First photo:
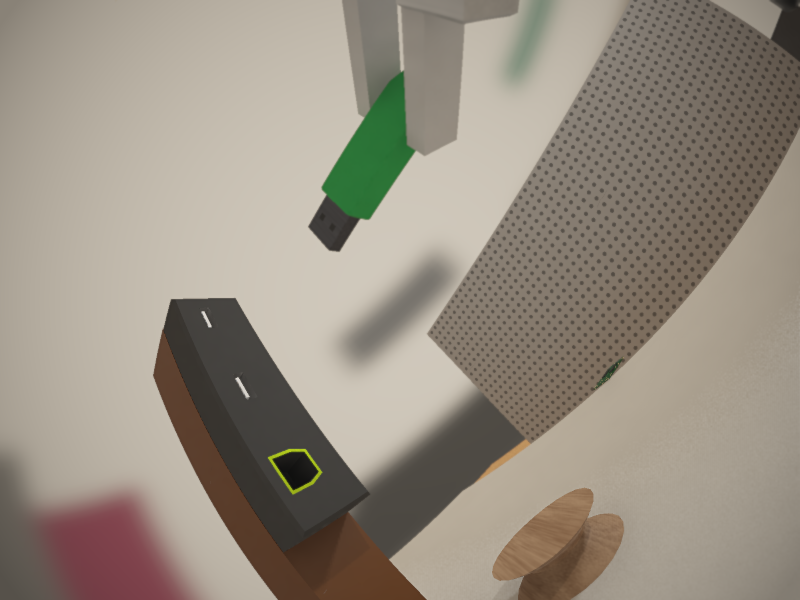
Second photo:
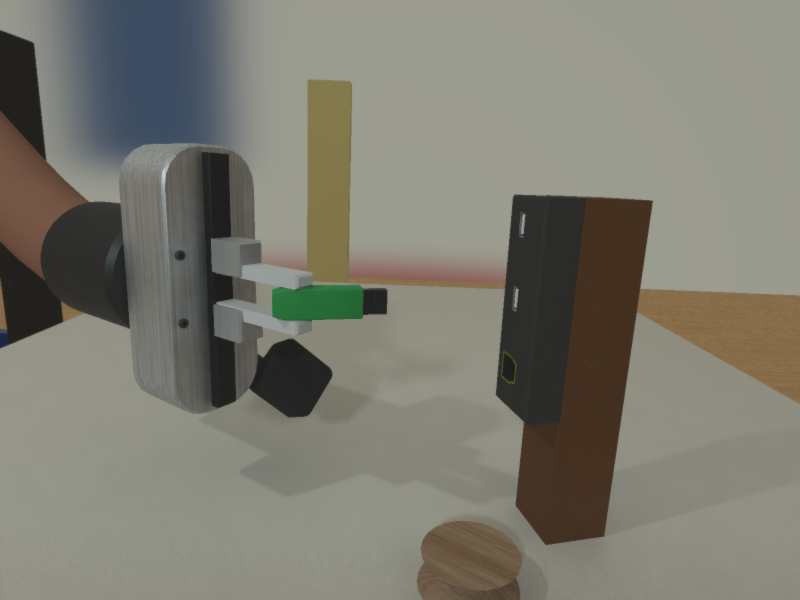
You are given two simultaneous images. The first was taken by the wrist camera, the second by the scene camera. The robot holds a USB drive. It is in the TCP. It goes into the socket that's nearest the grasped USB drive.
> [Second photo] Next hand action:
It's lined up and straight, so guide it straight in.
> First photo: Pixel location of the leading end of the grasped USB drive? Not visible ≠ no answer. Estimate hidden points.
(323, 239)
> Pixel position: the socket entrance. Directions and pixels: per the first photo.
(244, 385)
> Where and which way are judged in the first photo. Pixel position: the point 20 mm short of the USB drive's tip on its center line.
(359, 180)
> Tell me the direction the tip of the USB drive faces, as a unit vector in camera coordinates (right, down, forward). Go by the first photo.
[-0.55, 0.74, 0.38]
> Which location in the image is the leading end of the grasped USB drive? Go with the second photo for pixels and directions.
(386, 301)
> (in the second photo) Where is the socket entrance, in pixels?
(515, 298)
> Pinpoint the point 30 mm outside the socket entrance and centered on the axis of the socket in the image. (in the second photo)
(459, 299)
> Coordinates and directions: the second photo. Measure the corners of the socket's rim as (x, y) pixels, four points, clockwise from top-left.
(514, 285), (518, 287), (516, 311), (511, 309)
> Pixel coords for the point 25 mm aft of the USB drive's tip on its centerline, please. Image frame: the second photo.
(334, 302)
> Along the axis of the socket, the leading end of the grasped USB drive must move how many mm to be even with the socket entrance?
67.3 mm
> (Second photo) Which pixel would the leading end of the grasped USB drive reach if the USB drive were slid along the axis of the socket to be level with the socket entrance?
(515, 299)
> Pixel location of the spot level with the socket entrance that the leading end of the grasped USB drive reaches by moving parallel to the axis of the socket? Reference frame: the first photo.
(244, 386)
